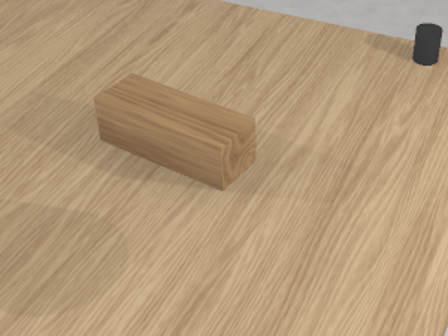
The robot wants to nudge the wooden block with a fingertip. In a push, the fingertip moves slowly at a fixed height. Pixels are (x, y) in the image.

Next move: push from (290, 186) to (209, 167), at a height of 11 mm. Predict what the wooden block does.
It slides, and turns clockwise by about 5° (seen from above).
